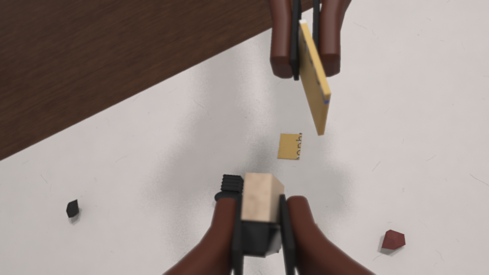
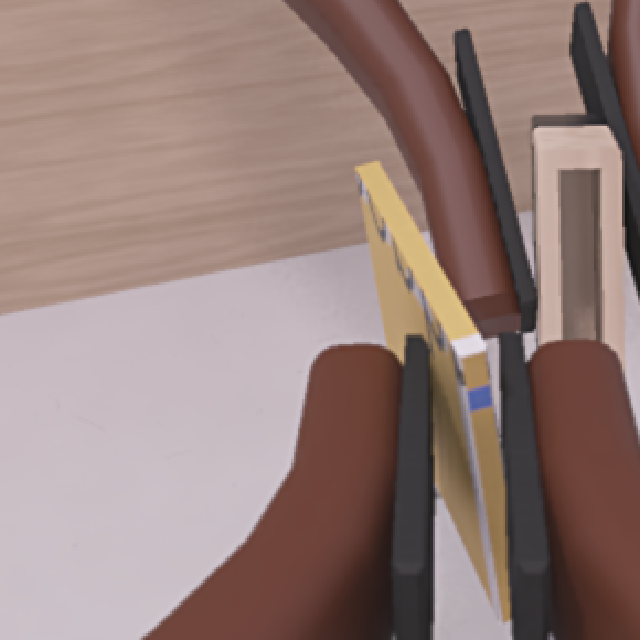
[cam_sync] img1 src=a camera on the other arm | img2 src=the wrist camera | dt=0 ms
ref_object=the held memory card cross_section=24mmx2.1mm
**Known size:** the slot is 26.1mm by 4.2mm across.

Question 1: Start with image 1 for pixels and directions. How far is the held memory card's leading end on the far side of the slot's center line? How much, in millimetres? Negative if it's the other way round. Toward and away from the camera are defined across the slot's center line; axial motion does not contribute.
-9
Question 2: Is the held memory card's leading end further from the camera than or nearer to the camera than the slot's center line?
nearer
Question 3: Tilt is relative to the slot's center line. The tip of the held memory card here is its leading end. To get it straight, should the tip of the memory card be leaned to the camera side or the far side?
Lean it 16° to the far side.
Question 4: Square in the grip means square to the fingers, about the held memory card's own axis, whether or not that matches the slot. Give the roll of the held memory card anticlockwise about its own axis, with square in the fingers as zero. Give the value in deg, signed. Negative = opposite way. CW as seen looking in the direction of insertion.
6
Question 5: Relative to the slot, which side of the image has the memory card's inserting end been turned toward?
Right
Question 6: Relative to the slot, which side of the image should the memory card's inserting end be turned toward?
Left
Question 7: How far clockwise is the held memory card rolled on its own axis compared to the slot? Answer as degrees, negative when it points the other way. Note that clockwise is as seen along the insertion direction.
-8
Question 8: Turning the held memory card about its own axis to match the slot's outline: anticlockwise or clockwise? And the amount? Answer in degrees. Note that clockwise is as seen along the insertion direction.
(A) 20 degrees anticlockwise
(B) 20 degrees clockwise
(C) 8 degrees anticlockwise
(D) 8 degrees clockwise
D
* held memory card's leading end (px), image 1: (324, 116)
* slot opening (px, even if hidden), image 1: (266, 180)
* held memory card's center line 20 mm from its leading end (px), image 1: (309, 69)
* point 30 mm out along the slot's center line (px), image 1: (271, 96)
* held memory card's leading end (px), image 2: (386, 281)
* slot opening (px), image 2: (582, 295)
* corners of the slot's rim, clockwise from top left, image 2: (559, 170), (601, 169), (605, 418), (564, 418)
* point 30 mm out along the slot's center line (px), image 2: (606, 393)
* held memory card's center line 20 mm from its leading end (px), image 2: (447, 401)
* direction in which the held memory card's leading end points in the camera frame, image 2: [-0.24, -0.33, 0.91]
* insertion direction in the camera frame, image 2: [0.06, -0.11, 0.99]
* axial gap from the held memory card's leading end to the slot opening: 20 mm
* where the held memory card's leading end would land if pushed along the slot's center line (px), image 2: (397, 229)
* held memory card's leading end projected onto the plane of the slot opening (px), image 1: (322, 179)
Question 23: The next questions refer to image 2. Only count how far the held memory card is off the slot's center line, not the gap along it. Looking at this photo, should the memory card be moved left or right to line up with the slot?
It should be moved right.
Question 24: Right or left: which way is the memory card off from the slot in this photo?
It's off to the left.
